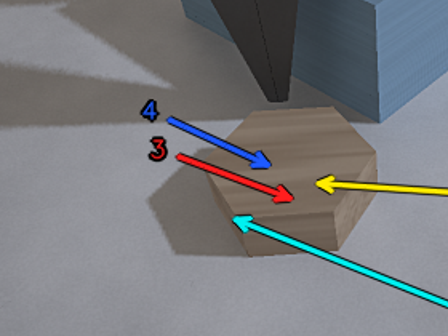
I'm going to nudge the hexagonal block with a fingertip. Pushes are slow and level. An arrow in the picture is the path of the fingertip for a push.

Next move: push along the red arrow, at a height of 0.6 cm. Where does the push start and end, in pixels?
From (179, 156) to (289, 198)

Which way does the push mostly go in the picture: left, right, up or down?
right

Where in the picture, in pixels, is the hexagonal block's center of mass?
(293, 177)

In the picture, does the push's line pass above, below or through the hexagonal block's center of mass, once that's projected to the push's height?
Below it

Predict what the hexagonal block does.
It slides, and turns counterclockwise by about 30° (seen from above).
